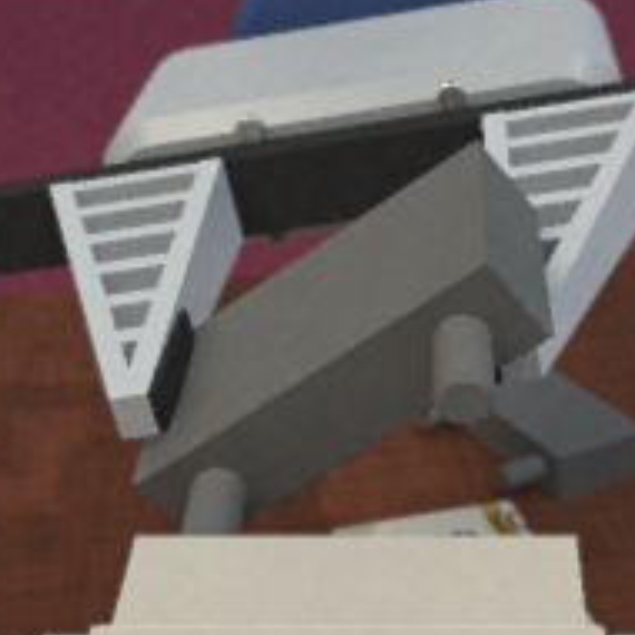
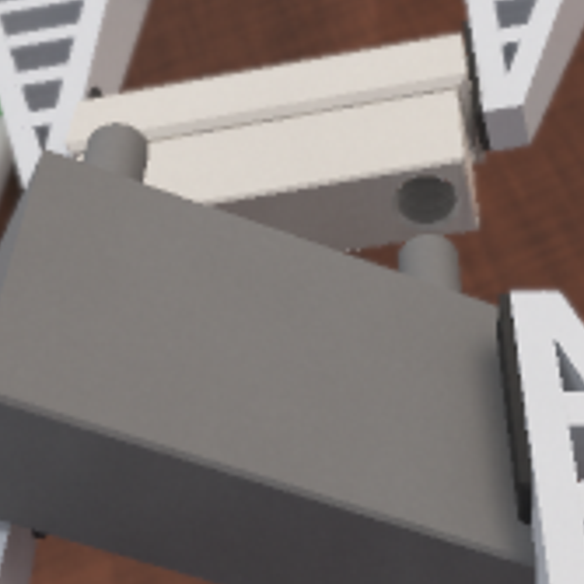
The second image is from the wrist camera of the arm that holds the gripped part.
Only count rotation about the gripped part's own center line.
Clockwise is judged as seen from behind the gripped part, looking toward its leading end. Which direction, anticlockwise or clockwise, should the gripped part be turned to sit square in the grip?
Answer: Anticlockwise
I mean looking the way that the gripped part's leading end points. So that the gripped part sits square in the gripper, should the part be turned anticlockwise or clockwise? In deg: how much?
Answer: 27° anticlockwise
